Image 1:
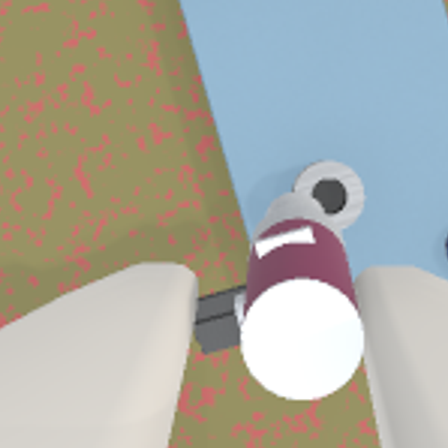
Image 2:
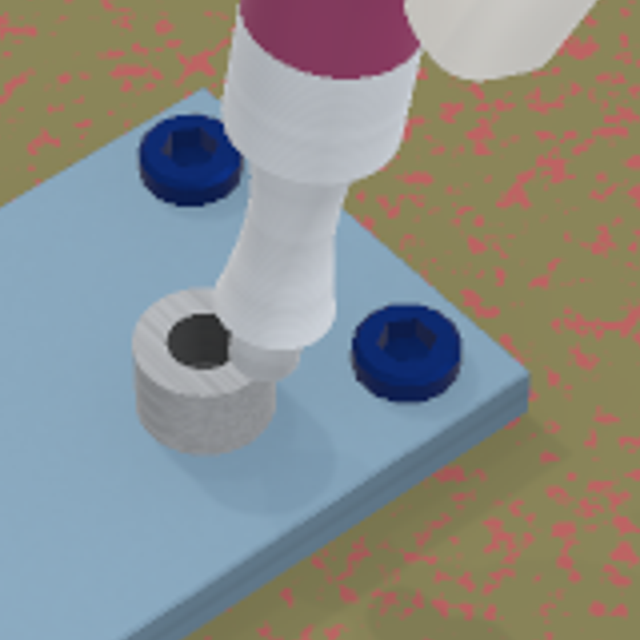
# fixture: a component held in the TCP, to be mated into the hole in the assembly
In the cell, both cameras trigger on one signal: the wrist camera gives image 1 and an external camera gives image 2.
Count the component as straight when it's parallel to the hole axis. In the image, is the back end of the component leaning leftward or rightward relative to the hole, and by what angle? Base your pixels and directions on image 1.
Leftward, 2.0°

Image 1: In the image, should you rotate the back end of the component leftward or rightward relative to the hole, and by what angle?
Rightward, 2.0°

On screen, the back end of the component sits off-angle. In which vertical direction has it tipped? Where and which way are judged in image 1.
Down

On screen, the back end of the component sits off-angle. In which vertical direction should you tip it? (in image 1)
Up

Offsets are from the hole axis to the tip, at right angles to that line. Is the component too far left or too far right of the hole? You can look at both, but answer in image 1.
left

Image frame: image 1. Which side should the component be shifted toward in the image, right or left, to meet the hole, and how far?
Right, 4.3 mm

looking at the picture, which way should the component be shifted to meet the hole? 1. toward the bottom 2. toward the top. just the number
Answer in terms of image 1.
2

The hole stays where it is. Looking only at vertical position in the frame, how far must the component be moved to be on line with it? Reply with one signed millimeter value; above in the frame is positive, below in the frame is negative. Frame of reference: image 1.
+2.1 mm

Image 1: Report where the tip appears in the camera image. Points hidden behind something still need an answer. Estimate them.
(294, 215)

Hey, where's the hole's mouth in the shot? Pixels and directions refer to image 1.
(329, 196)

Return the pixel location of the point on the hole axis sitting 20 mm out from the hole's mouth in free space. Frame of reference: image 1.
(342, 203)

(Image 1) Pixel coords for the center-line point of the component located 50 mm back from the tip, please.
(301, 323)

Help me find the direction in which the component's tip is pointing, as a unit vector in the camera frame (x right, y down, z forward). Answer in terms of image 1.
[0.01, -0.10, 0.99]

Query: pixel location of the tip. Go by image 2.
(263, 355)

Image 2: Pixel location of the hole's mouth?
(203, 341)

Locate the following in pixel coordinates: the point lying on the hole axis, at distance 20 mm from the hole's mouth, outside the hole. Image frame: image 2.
(196, 116)

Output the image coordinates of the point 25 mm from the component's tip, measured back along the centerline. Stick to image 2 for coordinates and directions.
(323, 60)

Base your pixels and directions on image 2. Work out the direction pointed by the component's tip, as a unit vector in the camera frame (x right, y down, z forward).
[-0.10, 0.66, 0.75]

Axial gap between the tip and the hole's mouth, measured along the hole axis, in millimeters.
2.4 mm

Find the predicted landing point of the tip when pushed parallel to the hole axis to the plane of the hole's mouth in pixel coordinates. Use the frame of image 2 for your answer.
(264, 380)

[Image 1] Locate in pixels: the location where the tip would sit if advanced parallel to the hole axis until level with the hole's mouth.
(294, 214)

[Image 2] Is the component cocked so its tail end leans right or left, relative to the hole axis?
Right

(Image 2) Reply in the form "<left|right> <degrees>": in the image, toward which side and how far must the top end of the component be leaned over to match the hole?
left 8.0

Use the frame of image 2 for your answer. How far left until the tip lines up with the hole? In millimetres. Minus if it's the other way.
3.6

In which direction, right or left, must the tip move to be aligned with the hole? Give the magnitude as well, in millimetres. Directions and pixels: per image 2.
Left, 3.6 mm
